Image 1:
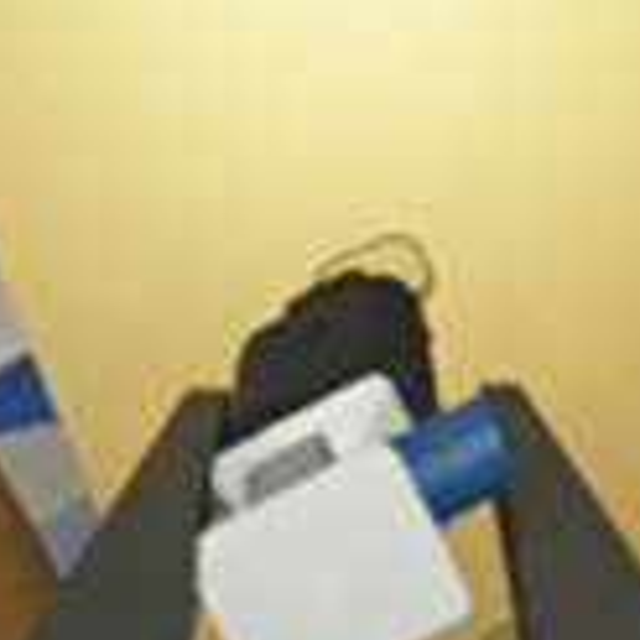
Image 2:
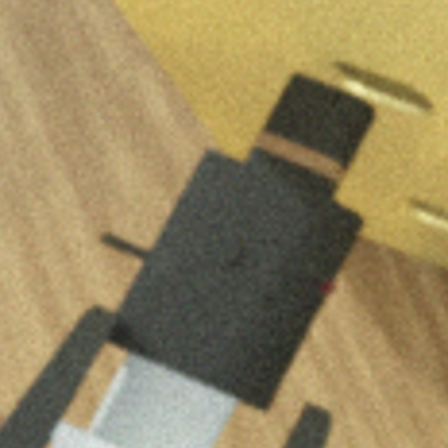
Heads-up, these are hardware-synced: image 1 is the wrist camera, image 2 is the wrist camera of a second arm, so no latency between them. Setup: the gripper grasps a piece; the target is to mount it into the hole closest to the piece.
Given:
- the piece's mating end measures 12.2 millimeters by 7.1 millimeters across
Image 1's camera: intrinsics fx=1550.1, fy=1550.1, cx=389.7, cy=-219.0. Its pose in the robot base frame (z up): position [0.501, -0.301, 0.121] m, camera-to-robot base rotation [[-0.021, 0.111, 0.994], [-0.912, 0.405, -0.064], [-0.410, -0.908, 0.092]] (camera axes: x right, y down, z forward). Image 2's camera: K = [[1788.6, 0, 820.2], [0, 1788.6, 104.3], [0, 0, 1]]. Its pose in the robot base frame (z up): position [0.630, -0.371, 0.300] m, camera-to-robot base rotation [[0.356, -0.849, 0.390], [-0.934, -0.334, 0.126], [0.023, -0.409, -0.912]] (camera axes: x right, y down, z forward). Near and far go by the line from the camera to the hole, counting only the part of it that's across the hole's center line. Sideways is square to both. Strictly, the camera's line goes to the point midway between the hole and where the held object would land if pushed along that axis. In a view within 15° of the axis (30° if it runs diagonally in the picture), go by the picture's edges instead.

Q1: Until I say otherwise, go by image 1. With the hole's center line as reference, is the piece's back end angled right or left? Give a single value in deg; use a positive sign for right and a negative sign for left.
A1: 1
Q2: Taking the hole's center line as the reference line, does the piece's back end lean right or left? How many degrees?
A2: Right, 1°
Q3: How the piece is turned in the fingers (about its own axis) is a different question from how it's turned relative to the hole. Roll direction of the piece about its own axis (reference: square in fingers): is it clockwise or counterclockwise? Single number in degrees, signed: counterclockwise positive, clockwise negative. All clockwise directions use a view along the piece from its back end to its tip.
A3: 27
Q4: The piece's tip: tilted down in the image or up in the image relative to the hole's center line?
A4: Up
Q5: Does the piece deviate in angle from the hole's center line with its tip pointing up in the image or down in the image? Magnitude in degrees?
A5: Up, 6°
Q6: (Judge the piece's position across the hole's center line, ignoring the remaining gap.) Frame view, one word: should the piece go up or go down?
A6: up
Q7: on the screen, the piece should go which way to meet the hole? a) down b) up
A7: b
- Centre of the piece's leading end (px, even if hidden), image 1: (332, 306)
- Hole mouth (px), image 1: (373, 285)
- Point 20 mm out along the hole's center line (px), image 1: (375, 322)
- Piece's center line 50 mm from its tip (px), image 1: (329, 487)
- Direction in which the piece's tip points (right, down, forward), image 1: [-0.03, 0.00, 1.00]
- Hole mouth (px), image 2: (383, 89)
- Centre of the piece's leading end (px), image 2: (335, 92)
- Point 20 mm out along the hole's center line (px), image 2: (313, 220)
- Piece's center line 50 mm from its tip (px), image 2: (148, 441)
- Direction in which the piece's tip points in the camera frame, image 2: [0.39, -0.87, 0.29]
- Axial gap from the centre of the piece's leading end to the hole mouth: 2.8 mm
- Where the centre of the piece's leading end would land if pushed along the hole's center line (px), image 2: (345, 74)
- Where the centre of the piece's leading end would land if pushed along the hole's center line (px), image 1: (332, 301)
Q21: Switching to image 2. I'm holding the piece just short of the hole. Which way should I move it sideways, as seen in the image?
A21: Right.
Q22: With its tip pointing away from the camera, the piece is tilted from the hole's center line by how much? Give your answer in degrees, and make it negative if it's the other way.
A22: -6
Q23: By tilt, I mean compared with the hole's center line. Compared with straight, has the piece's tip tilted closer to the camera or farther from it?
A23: Closer to the camera.
